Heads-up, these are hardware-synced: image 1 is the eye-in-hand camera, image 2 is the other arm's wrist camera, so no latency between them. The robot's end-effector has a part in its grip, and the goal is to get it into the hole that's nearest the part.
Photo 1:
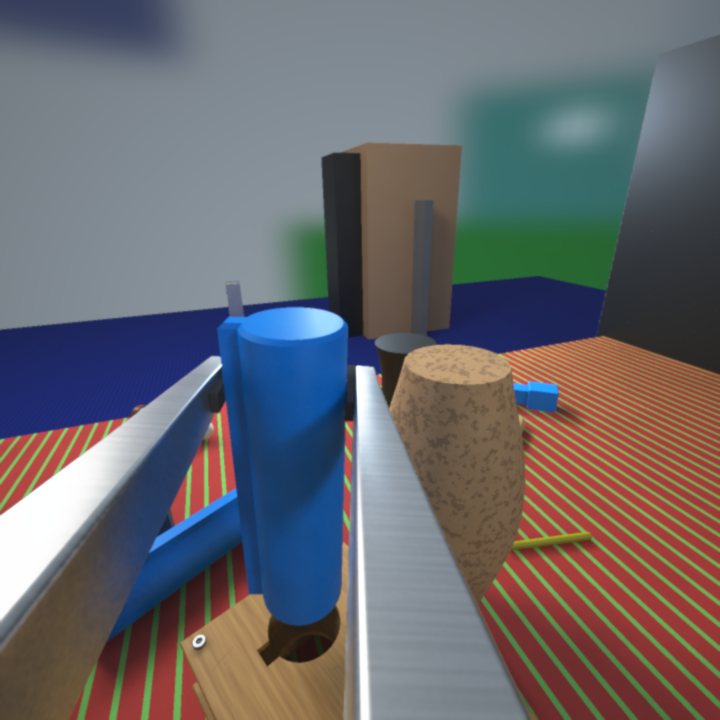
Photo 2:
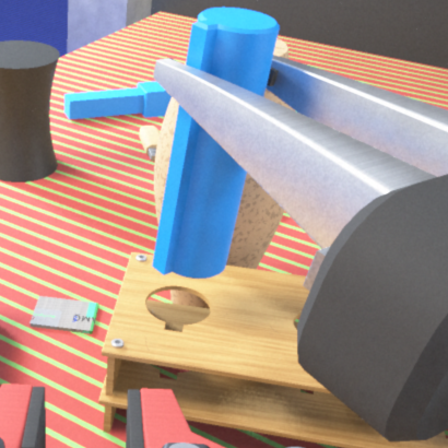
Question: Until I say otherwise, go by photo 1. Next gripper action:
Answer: Tilt the part's back end 3 deg left and 3 deg away from the camera, pivoting on its leading end. Twist it 42 deg counterclockwise, as seen from its back end. Move the part 0.8 mm left and 3.4 mm away from the camera. Then guide it straight in.
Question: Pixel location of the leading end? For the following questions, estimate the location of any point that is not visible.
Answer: (302, 588)
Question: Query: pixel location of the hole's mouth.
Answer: (304, 623)
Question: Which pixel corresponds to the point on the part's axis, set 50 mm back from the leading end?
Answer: (299, 478)
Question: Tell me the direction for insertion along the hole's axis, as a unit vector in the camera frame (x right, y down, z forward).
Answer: [0.02, 0.93, 0.38]
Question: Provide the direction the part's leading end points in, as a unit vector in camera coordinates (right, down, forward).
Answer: [-0.04, 0.91, 0.41]
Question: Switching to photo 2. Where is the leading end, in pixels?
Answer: (191, 261)
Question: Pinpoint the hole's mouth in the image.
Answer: (178, 304)
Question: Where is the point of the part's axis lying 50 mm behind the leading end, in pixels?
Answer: (213, 150)
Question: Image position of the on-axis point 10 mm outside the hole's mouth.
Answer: (180, 285)
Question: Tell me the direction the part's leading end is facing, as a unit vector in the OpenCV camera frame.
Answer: [-0.08, 0.85, 0.53]
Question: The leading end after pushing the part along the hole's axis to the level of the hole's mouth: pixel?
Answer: (185, 307)
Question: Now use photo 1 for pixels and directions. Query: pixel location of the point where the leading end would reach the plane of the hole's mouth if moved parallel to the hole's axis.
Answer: (307, 631)
